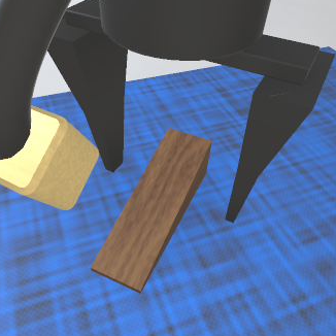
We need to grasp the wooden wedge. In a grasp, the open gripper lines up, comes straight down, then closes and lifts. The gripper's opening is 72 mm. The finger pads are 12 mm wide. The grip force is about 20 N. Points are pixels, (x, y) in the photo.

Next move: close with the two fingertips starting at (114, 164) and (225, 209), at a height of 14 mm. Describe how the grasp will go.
It's held firmly, and lifts cleanly.
